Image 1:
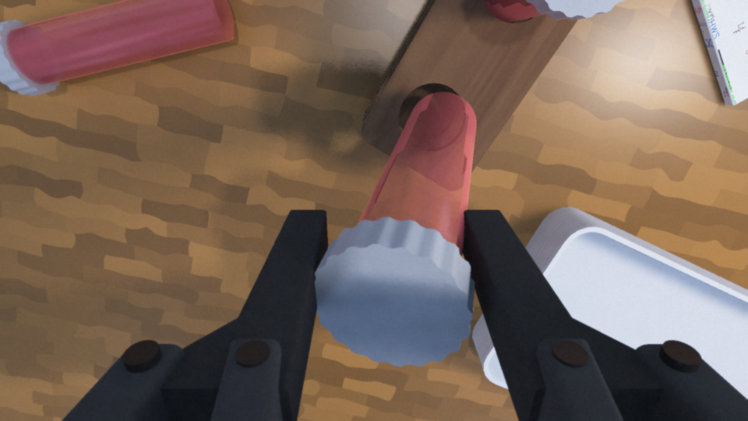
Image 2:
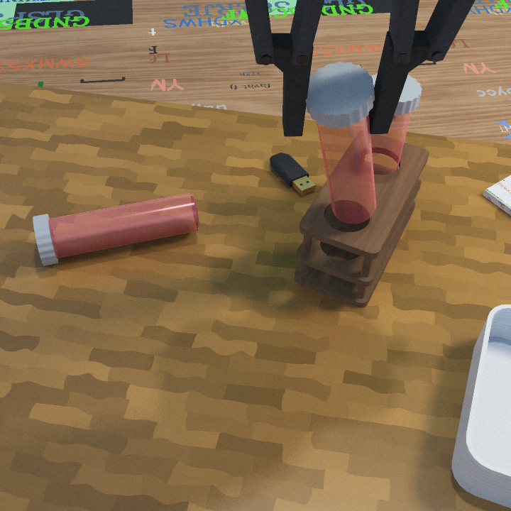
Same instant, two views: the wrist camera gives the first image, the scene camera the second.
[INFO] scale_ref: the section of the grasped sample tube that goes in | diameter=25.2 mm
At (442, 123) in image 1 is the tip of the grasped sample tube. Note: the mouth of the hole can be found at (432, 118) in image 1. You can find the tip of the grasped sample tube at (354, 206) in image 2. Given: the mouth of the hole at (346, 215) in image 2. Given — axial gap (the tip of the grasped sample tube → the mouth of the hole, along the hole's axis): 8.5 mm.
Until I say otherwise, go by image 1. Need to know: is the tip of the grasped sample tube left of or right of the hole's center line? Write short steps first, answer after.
Leading end at (442, 123), hole at (432, 118)
Gap along the axis ≈ 8.5 mm
Pushed straight in, it lands at (439, 120)
Its miss has a component of 7.4 px right
Scale that way ≈ 2.5 px/mm
Offset = 7.4 / 2.5 = 3.0 mm
Answer: right
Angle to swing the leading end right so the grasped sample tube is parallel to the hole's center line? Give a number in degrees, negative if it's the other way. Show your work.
Leading end at (442, 123)
50 mm back along its center line: (424, 186)
If it were straight, that would be at (470, 151)
The difference has a component of 42.3 px left
At about 3.59 px/mm, that's 42.3 / 3.59 = 11.8 mm
Its tail end leans asin(11.8 / 50) = 14° that way, so its leading end points right
Answer: -14
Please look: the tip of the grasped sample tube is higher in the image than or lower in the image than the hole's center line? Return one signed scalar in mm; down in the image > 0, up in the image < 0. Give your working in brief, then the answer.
Leading end at (442, 123), hole at (432, 118)
Gap along the axis ≈ 8.5 mm
Pushed straight in, it lands at (439, 120)
Its miss has a component of 2.5 px down in the image
Scale that way ≈ 2.54 px/mm
Offset = 2.5 / 2.54 = 1.0 mm
Answer: +1.0
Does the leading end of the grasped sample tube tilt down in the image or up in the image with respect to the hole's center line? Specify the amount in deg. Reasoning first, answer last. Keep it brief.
Leading end at (442, 123)
50 mm back along its center line: (424, 186)
If it were straight, that would be at (470, 151)
The difference has a component of 37.1 px down in the image
At about 3.5 px/mm, that's 37.1 / 3.5 = 10.6 mm
Its tail end leans asin(10.6 / 50) = 12° that way, so its leading end points up in the image
Answer: 12 deg up
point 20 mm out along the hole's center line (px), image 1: (439, 126)
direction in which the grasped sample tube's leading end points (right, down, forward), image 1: [0.24, -0.52, 0.82]
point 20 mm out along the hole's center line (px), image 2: (351, 190)
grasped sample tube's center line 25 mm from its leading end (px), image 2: (350, 181)
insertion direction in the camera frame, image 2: [-0.02, 0.67, 0.74]
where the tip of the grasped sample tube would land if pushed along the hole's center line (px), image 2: (352, 216)
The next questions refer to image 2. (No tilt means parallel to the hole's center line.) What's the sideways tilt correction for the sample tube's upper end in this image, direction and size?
Right, 10°
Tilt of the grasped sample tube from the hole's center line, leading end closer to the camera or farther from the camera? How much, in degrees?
16 deg farther
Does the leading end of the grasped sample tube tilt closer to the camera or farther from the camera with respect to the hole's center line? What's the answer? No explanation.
farther
